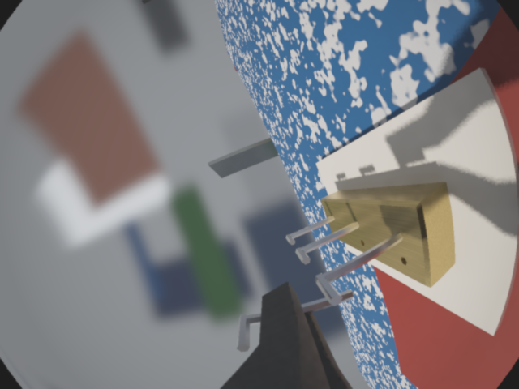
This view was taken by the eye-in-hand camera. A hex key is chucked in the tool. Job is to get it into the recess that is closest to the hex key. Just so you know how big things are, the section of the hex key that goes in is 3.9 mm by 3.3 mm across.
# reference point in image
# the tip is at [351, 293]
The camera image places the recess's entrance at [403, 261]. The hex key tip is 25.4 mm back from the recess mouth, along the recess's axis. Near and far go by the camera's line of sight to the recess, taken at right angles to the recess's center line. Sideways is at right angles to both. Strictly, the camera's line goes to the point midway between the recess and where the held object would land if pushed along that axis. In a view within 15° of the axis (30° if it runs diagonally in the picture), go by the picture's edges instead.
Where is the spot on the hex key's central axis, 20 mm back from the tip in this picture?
[299, 310]
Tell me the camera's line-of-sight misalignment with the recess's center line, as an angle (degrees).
59
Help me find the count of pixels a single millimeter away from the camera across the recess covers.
1.3
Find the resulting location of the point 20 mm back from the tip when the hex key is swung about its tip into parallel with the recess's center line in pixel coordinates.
[301, 317]
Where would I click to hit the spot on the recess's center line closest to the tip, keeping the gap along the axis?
[351, 293]
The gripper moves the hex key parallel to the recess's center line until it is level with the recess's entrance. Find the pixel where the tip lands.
[403, 260]
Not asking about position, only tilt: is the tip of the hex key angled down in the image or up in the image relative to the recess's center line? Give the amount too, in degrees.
7° down
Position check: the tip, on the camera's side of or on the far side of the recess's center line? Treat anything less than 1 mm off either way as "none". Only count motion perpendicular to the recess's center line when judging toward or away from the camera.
none
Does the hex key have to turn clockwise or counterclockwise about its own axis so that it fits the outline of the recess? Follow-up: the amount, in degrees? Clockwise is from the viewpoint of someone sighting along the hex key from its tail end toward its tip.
Hard to tell from this view: probably between 38° clockwise and 9° counterclockwise. I'd look again from closer, or from another side.
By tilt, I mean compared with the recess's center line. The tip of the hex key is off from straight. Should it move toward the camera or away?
toward
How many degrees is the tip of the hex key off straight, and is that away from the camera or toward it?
8°, away from the camera
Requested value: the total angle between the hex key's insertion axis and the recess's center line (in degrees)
11
